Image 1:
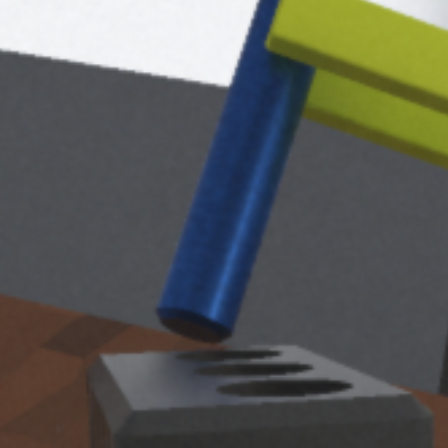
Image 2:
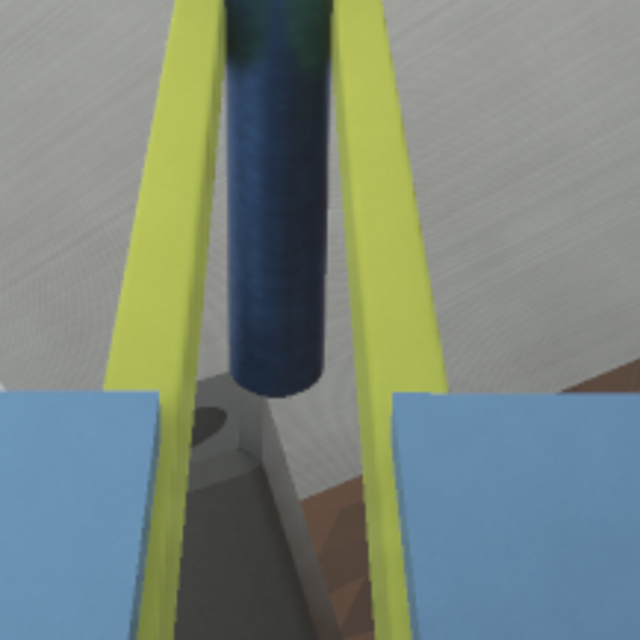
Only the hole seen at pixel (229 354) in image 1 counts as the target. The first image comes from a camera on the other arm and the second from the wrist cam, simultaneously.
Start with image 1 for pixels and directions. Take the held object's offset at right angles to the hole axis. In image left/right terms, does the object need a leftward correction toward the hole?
No
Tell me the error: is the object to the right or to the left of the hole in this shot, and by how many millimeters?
To the left, 5.4 millimeters
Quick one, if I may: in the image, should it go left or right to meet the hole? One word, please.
right
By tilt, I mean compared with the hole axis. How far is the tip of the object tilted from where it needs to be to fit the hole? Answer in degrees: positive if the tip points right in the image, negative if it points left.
-20°
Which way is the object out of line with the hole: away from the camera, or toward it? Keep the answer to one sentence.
It is out of line away from the camera.
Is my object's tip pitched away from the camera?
No.
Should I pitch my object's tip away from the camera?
Yes.
